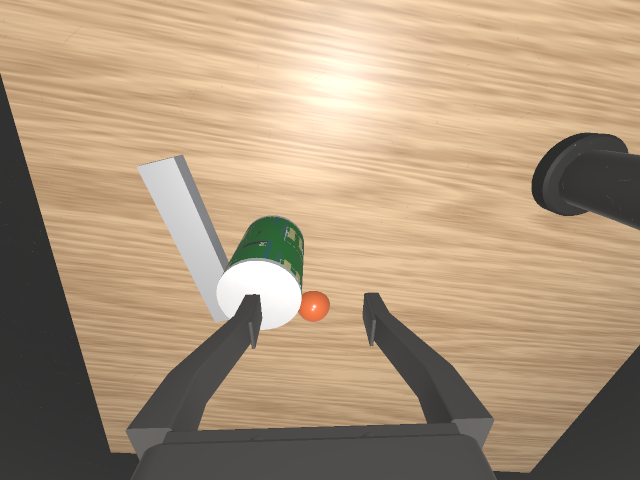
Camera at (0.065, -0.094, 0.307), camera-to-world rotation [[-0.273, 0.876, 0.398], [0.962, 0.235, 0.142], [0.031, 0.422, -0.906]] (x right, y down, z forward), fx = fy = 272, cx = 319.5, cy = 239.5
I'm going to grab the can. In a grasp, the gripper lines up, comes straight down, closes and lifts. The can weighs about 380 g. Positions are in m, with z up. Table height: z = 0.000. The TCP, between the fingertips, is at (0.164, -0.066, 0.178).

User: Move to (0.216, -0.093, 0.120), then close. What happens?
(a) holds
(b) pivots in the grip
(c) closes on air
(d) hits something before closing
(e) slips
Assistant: c

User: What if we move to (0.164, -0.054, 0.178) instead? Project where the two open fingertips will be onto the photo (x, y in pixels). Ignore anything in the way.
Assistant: (282, 310) and (382, 308)

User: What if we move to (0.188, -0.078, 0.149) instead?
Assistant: (245, 302) and (329, 301)
